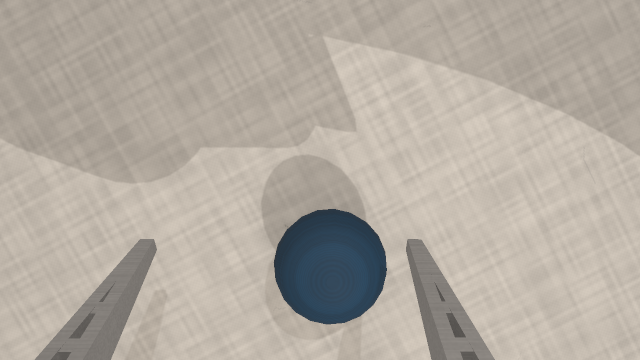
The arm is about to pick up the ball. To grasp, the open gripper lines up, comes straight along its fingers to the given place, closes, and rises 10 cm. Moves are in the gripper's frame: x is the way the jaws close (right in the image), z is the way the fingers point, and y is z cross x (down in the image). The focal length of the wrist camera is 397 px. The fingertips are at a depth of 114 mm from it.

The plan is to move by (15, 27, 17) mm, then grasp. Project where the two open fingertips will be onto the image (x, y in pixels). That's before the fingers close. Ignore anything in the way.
(231, 268) and (430, 268)

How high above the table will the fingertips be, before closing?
22 mm

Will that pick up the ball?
Yes

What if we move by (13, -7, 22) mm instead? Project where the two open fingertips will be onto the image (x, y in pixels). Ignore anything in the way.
(214, 183) and (436, 183)

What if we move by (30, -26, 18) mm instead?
(259, 135) and (508, 136)

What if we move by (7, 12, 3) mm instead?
(189, 265) and (421, 265)
